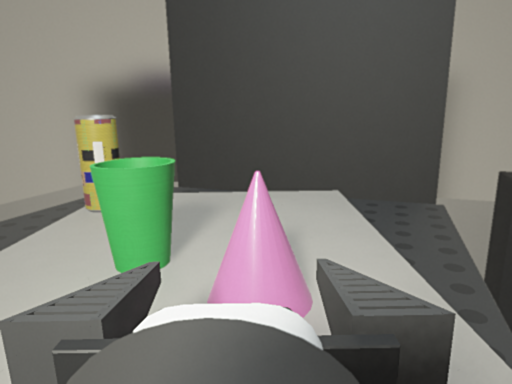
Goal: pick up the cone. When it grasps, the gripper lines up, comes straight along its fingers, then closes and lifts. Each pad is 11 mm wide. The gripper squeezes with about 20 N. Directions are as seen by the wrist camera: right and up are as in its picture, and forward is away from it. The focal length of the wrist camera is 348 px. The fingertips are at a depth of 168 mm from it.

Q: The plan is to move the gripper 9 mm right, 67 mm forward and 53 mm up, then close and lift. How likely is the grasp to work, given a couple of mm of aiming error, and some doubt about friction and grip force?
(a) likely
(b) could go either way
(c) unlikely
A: b

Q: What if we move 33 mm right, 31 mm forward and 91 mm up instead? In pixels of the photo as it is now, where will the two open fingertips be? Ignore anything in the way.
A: [233, 100] and [364, 97]

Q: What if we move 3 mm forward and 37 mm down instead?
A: [162, 345] and [315, 343]

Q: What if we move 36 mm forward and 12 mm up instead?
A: [177, 237] and [305, 235]

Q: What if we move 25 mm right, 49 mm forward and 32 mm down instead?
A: [221, 305] and [341, 303]

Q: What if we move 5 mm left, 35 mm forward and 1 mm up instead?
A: [168, 256] and [297, 254]

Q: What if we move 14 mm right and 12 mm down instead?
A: [190, 296] and [345, 293]

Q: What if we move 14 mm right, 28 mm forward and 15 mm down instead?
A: [199, 286] and [333, 284]

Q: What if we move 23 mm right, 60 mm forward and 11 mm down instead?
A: [220, 267] and [334, 265]
